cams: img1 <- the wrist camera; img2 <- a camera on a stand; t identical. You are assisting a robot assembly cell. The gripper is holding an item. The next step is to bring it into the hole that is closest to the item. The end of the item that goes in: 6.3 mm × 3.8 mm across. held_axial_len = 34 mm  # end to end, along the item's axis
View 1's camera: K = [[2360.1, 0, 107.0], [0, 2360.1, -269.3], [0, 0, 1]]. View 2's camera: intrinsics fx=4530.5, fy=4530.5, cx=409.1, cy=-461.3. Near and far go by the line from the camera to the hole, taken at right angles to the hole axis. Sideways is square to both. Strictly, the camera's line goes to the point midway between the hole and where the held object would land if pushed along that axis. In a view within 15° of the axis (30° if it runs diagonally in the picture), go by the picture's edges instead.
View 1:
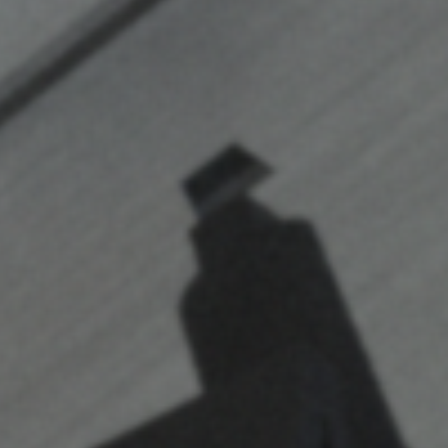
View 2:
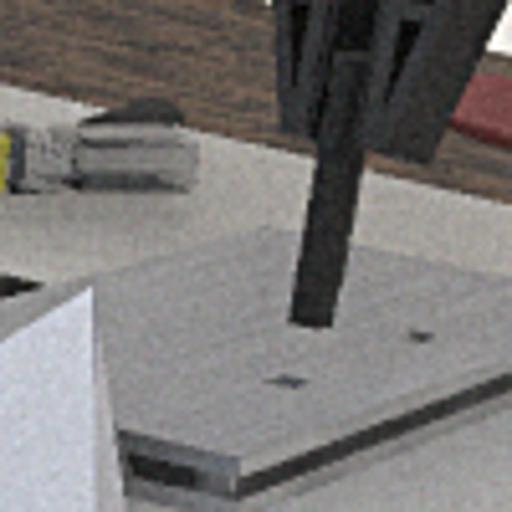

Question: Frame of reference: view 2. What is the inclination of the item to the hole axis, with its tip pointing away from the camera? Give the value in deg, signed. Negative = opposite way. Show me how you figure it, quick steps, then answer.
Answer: If it were straight, the item would be seen about 78° from end-on
It's seen about 79° from end-on
Its tail end leans 79 - 78 = 1° farther from the camera, so its tip points closer to the camera
=> -1

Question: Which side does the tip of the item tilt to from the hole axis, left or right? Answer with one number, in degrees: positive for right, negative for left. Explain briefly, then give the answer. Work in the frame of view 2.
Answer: Tip at (311, 324)
30 mm back along its center line: (353, 85)
If it were straight, that would be at (342, 84)
The difference has a component of 11.3 px right
At about 8.12 px/mm, that's 11.3 / 8.12 = 1.4 mm
Its tail end leans asin(1.4 / 30) = 3° that way, so its tip points left
=> -3

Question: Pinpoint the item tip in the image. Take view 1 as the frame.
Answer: (230, 226)

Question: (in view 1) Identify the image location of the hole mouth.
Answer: (222, 181)

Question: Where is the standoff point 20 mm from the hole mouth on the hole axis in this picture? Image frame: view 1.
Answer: (301, 357)

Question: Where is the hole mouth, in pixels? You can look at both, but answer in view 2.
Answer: (288, 381)

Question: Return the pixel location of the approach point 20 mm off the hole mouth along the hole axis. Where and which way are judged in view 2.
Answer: (308, 222)

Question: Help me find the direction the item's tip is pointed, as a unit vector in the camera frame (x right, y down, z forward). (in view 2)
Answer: [-0.17, 0.98, 0.02]

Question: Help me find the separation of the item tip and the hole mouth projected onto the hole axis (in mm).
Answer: 7.5 mm

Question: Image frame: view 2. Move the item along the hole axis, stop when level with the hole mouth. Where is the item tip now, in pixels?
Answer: (303, 385)

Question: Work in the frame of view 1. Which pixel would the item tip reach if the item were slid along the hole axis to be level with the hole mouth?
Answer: (203, 164)
